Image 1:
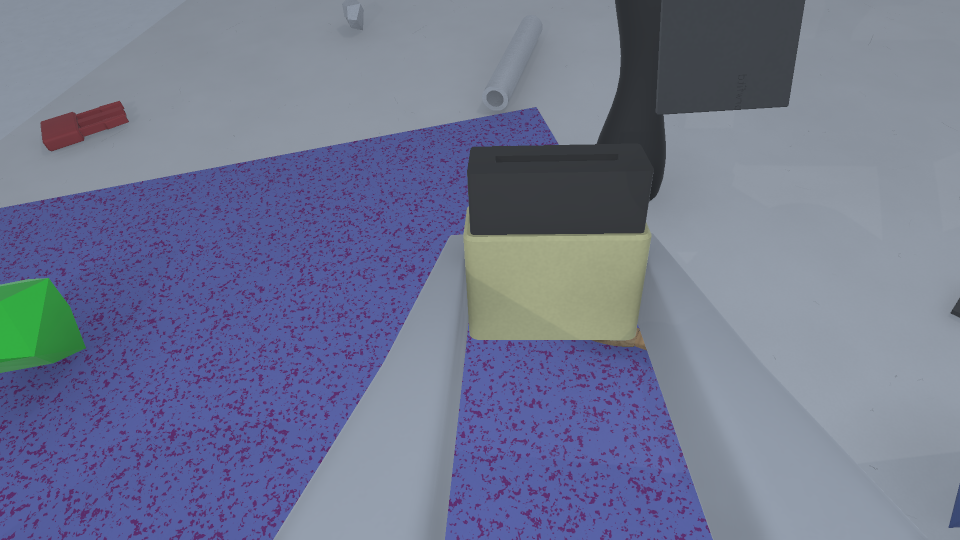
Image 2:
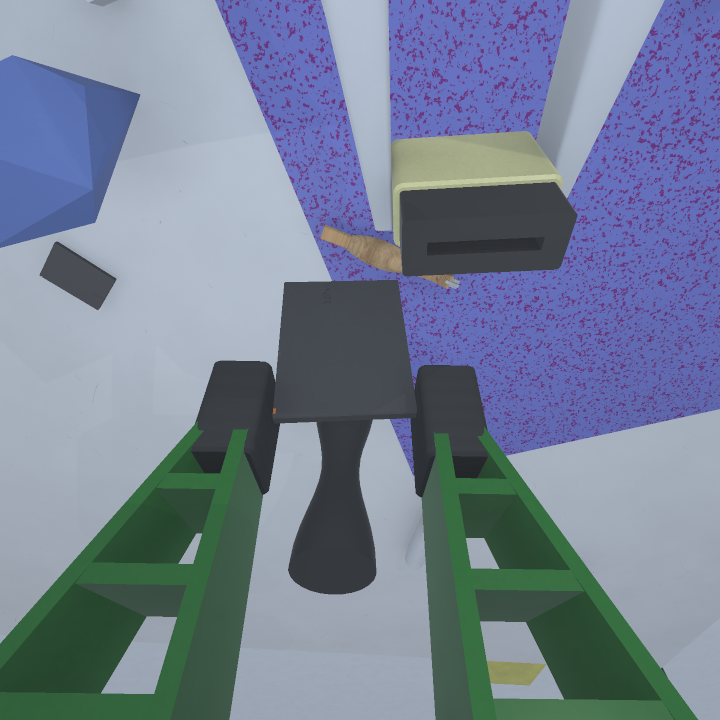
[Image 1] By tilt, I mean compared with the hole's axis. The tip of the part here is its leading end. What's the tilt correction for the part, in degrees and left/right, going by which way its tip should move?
5° left
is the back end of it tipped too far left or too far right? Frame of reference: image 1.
left
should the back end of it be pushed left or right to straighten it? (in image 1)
right
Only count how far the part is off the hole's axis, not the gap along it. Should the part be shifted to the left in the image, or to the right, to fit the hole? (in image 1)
It should be shifted to the left.
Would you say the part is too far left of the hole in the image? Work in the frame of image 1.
No
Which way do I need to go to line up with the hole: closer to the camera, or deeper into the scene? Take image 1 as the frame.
Closer to the camera.
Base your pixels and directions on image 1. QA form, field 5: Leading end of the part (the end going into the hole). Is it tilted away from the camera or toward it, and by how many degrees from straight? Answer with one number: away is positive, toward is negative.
-6°
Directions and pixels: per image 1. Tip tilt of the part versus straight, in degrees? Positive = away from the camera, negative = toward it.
-6°
